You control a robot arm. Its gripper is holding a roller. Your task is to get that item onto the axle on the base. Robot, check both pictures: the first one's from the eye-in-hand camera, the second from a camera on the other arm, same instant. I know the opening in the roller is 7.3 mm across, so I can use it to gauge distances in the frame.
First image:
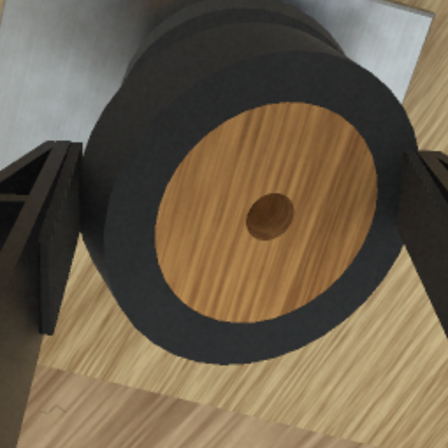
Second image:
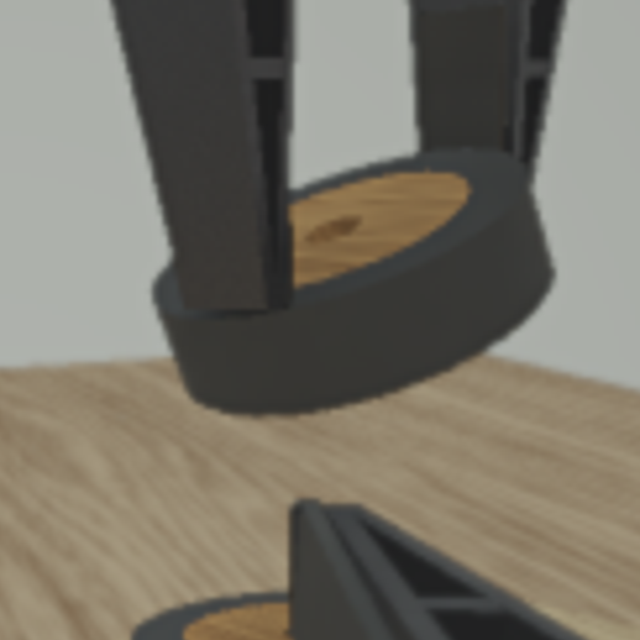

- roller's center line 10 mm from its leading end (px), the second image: [342, 257]
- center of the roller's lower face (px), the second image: [364, 328]
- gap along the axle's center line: 22 mm
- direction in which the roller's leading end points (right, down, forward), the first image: [-0.36, -0.39, 0.84]
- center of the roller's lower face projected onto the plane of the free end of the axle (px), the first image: [226, 130]
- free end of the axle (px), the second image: [308, 499]
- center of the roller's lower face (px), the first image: [230, 176]
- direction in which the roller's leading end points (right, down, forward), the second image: [0.37, 0.85, 0.38]

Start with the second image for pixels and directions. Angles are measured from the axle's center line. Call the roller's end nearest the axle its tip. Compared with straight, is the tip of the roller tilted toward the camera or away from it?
The tip is tilted 16° away from the camera.

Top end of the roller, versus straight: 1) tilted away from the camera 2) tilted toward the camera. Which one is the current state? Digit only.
2
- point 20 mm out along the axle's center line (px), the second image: [306, 348]
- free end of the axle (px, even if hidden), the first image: [245, 167]
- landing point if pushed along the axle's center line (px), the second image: [366, 500]
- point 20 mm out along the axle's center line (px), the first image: [251, 211]
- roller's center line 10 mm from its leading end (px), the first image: [258, 205]
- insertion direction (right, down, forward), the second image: [0.05, 0.98, 0.20]

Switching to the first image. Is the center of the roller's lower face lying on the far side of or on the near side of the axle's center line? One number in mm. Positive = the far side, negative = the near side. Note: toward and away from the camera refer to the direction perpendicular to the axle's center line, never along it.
-7
